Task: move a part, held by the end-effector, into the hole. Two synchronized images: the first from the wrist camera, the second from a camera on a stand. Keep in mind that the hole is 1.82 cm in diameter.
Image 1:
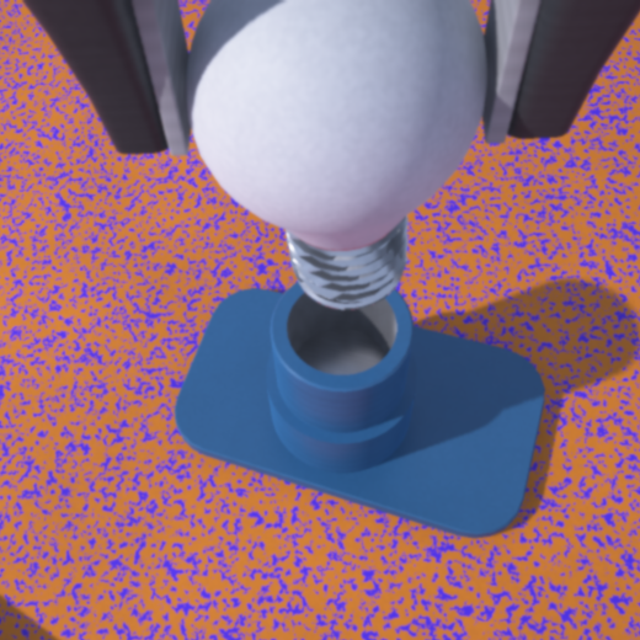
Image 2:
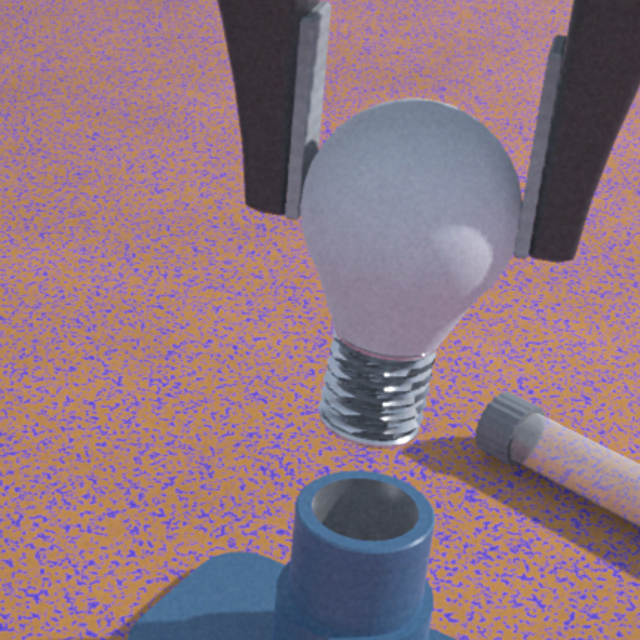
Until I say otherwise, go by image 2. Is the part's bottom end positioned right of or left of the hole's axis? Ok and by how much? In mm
left, 1.2 mm
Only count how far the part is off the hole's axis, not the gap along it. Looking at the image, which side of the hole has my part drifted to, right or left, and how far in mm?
Left, 1.2 mm
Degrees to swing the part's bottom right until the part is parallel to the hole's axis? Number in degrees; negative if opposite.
4
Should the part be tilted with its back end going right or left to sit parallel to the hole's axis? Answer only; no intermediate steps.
left
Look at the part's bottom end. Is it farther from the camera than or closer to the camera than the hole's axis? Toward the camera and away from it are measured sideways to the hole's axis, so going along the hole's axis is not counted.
closer
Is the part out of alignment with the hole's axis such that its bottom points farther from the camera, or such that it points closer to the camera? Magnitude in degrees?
closer, 1 deg
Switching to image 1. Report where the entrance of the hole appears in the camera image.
(341, 326)
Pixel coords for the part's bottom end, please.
(349, 263)
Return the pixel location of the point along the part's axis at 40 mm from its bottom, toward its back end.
(330, 67)
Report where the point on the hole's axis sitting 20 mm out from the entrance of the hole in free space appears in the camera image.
(341, 259)
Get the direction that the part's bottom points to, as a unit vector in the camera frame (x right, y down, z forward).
[0.20, 0.46, 0.87]
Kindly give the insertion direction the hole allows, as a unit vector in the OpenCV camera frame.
[0.14, 0.49, 0.86]
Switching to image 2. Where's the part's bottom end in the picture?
(368, 422)
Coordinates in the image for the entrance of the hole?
(365, 508)
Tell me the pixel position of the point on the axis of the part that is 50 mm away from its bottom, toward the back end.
(428, 126)
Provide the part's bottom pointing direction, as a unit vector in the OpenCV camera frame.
[-0.15, 0.86, 0.49]
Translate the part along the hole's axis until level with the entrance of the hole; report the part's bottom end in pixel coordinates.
(358, 510)
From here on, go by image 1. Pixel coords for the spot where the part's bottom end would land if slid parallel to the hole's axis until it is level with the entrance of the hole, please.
(347, 321)
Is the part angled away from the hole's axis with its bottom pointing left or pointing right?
right
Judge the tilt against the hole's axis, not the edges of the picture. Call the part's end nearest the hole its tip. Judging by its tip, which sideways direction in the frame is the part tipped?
Right
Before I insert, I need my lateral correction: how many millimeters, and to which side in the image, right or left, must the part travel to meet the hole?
1.1 mm, left
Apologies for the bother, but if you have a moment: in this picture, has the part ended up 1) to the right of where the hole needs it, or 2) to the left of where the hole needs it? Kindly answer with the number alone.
1
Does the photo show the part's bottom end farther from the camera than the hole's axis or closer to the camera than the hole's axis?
farther
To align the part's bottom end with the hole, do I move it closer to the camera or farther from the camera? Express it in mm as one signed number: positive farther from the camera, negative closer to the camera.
-1.0
